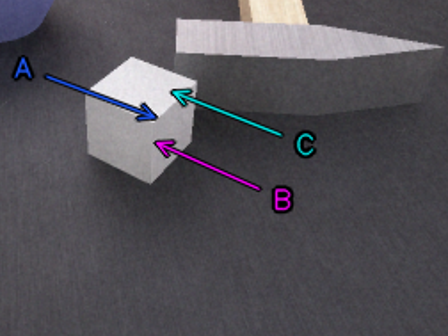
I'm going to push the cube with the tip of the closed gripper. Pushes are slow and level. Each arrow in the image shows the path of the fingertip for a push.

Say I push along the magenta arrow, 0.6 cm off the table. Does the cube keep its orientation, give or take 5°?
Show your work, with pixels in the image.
The push goes from [259, 189] to [157, 143].
In the image, it goes mostly left.
The center of mass is at [140, 118]. Projected to the push's height, it's at [140, 136].
The push's line passes through the center of mass.
Pushing left, through the center of mass, slides it with almost no turn.
Answer: Yes.
